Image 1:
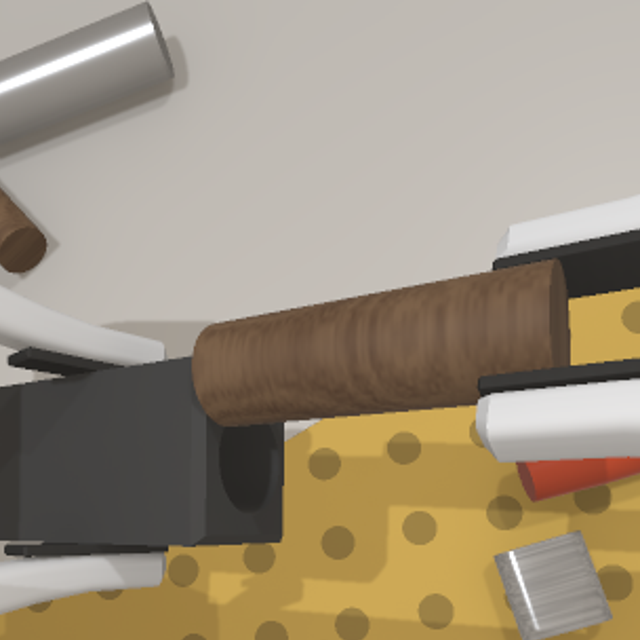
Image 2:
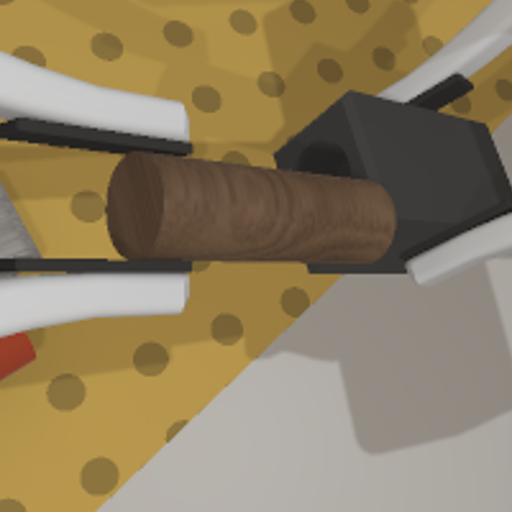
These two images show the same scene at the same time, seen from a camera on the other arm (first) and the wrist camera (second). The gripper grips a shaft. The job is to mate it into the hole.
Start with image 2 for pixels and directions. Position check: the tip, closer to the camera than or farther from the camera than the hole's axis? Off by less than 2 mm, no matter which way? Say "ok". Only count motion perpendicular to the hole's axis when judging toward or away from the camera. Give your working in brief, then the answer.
Image 2: tip at [364, 222], hole at [320, 182]
Image 1: tip at [224, 375], hole at [251, 461]
Let g be the gap along the axis, d the offset away from image 2's camera, and s the offset downward in image 2
s ≈ 8.2 mm
In image 2 it looks -10.9 mm out along the axis: 0.72 g + 0.69 d - 0.02 s = -10.9
In image 1 it looks -16.1 mm across the axis (down is positive): 0.62 d - 0.79 s = -16.1
Solving: g = 0.0 mm, d = -15.5 mm
Final answer: Closer
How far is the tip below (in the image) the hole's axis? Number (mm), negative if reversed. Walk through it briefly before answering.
Tip at [364, 222], hole at [320, 182]
Gap along the axis ≈ 0.1 mm
Pushed straight in, it lands at [364, 222]
Its miss has a component of 35.4 px down in the image
Scale that way ≈ 4.31 px/mm
Offset = 35.4 / 4.31 = 8.2 mm
Final answer: 8.2
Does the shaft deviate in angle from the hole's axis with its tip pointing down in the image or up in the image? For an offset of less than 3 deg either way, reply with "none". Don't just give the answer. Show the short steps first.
Tip at [364, 222]
50 mm back along its center line: [174, 208]
If it were straight, that would be at [174, 208]
The difference has a component of 0.0 px up in the image
At about 5.57 px/mm, that's 0.0 / 5.57 = 0.0 mm
Its back end leans asin(0.0 / 50) = 0° that way
Final answer: none
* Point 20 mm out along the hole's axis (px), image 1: [342, 457]
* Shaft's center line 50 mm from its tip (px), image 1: [499, 337]
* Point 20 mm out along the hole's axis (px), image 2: [254, 174]
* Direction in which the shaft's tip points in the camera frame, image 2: [0.68, 0.02, 0.73]
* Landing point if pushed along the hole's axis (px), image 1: [223, 375]
